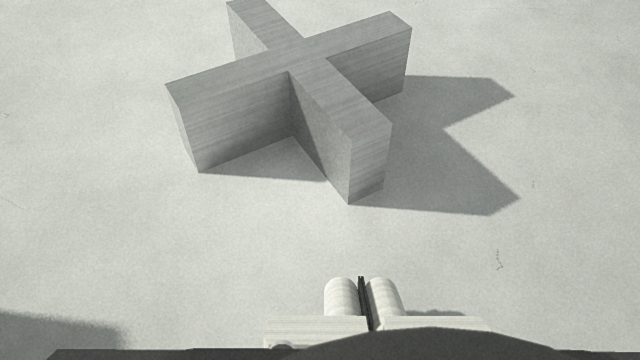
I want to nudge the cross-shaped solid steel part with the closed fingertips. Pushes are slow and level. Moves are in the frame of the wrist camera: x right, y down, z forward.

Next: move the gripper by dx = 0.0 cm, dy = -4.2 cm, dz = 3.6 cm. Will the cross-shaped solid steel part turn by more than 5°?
Yes.

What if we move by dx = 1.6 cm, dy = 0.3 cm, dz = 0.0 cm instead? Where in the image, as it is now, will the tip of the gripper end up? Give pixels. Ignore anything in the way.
[418, 305]

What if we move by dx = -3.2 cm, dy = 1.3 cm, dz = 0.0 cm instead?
[245, 339]
